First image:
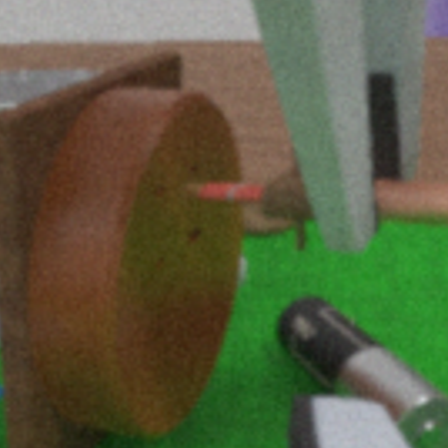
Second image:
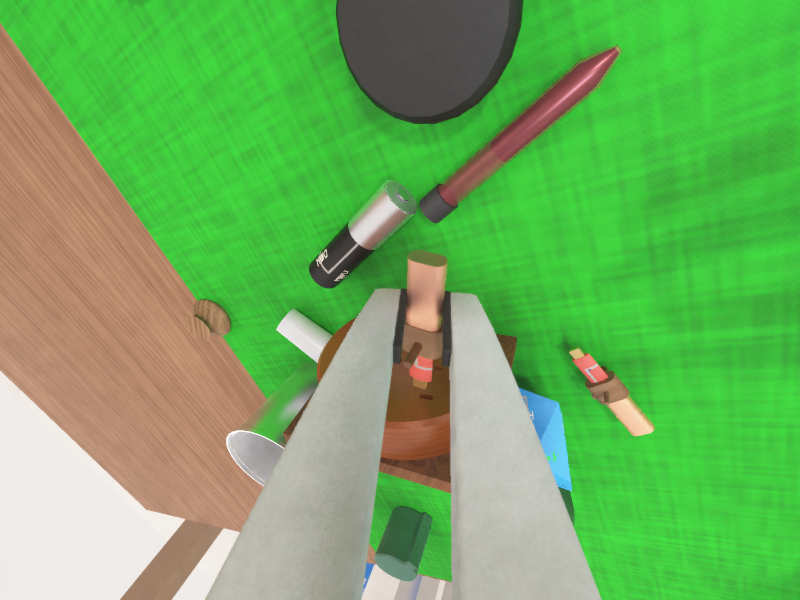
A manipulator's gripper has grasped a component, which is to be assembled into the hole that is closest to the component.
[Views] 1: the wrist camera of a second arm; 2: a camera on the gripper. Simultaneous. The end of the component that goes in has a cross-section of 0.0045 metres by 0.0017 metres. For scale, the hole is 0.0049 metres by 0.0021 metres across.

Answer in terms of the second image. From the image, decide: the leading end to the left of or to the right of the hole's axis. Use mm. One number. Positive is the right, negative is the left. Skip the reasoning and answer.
-2.0
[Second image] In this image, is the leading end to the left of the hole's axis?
yes
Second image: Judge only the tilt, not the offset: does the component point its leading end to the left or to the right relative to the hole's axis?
left
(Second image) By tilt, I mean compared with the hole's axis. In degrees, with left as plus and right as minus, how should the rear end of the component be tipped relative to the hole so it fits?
+6°
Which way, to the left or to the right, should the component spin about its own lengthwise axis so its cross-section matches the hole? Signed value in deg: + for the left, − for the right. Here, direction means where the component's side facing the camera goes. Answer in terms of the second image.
-3
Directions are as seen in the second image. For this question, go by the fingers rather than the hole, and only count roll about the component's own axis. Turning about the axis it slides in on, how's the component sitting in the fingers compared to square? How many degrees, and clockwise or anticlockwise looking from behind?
19 degrees clockwise
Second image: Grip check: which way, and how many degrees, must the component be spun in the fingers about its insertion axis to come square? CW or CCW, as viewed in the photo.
CCW 19°
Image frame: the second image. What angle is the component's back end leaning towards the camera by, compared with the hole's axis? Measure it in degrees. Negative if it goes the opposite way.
7
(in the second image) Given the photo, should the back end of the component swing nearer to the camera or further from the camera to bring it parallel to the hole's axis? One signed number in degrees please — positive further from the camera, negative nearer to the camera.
7
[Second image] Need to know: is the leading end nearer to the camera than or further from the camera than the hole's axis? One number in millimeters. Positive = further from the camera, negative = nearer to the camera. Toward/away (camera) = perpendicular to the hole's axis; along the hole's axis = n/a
0.5
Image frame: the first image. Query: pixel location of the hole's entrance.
(160, 191)
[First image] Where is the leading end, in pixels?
(188, 189)
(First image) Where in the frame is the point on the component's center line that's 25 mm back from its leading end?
(303, 196)
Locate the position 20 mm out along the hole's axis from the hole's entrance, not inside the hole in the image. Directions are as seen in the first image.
(254, 201)
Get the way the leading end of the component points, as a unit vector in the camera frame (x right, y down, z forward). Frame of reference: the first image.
[-0.80, -0.17, 0.57]
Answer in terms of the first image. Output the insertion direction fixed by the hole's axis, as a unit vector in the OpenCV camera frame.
[-0.88, -0.19, 0.43]
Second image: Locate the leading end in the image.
(419, 385)
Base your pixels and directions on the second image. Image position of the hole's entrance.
(426, 396)
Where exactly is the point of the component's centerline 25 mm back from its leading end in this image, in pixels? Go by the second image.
(422, 336)
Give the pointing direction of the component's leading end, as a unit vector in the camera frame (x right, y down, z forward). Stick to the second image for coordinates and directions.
[-0.01, 0.78, 0.63]
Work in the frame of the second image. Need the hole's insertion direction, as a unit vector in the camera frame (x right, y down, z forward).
[0.09, 0.85, 0.53]
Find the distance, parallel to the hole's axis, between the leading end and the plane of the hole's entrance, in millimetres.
5.3 mm
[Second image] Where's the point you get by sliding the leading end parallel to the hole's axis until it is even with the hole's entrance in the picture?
(420, 396)
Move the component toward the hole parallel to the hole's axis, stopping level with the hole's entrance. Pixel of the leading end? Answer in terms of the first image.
(164, 187)
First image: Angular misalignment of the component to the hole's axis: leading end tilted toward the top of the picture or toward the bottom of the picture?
down
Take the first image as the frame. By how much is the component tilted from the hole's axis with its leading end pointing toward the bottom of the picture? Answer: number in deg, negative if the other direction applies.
2
